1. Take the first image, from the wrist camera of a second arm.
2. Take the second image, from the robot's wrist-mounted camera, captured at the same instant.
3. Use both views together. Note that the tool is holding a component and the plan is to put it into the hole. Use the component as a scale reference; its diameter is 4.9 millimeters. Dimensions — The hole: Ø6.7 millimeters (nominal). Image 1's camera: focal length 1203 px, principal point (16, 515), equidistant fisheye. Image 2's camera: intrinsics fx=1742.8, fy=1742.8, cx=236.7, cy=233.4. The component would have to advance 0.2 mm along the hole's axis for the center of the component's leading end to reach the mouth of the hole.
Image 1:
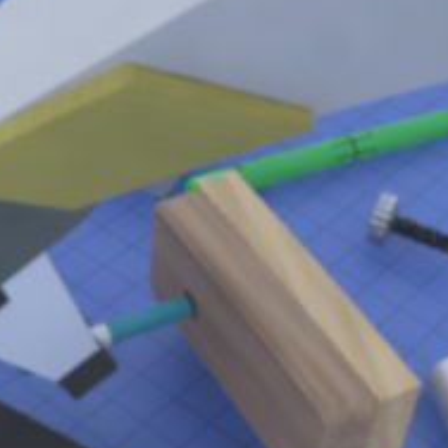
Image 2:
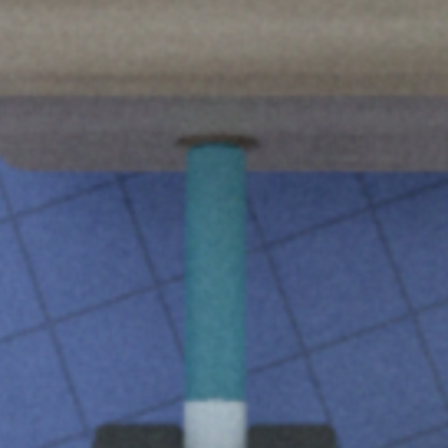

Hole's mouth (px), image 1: (189, 305)
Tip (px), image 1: (188, 305)
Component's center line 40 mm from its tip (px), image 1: (26, 362)
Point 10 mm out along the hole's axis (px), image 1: (150, 319)
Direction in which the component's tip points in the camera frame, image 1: [0.91, -0.36, 0.21]
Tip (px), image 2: (215, 146)
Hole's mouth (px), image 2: (217, 144)
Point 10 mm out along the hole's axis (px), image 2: (217, 265)
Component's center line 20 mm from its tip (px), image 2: (215, 392)
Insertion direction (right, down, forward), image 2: [0.00, -0.99, 0.17]
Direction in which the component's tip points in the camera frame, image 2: [0.00, -0.98, 0.17]
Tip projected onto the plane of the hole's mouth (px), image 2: (215, 144)
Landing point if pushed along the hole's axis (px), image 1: (188, 305)
